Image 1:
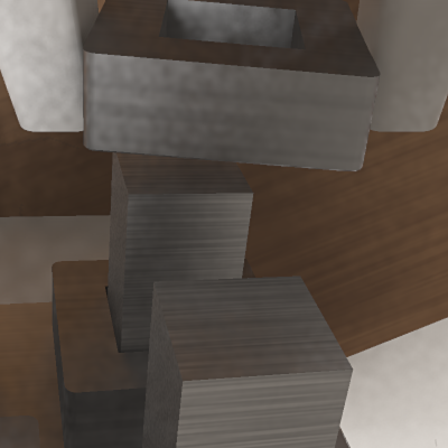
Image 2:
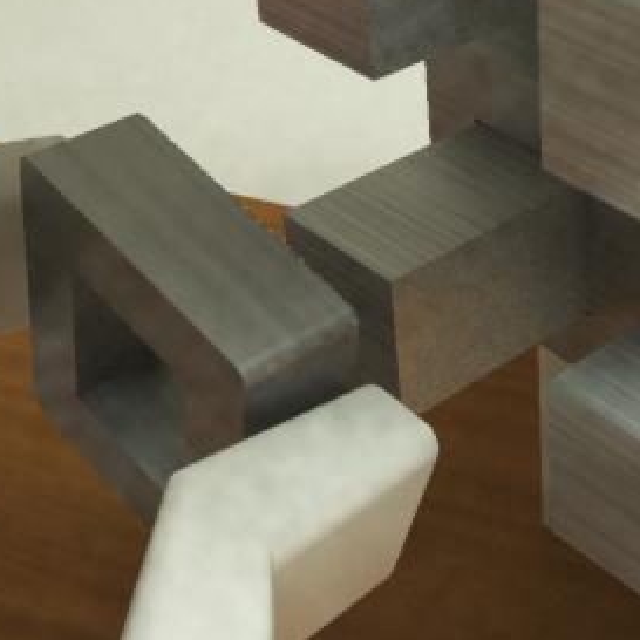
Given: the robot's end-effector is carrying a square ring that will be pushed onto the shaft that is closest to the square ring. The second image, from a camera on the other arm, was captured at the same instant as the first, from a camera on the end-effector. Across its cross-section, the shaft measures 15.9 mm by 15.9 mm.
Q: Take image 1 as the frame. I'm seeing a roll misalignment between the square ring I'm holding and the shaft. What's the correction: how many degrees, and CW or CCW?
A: 13° CCW
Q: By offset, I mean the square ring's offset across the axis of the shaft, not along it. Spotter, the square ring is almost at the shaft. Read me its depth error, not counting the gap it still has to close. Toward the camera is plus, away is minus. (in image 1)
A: -2 mm
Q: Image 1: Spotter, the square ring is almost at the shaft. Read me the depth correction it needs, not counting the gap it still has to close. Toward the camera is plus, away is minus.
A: +2 mm
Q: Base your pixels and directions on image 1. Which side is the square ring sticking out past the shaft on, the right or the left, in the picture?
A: right
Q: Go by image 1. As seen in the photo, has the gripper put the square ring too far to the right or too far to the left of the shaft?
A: It has put it too far to the right.
